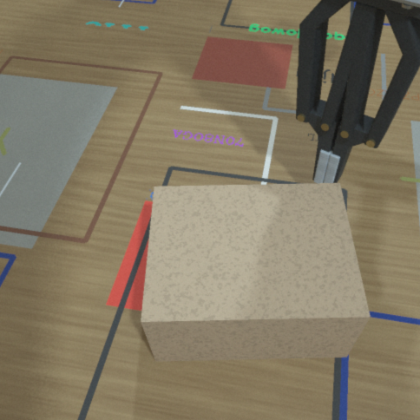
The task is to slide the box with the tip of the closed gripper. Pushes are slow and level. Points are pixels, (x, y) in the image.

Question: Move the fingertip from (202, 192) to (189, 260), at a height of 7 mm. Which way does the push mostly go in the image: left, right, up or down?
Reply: down

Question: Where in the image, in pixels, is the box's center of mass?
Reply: (249, 270)

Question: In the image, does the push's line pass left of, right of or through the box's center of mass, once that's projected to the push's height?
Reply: Left of it

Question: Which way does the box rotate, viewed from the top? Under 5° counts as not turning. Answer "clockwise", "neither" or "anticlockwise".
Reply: anticlockwise
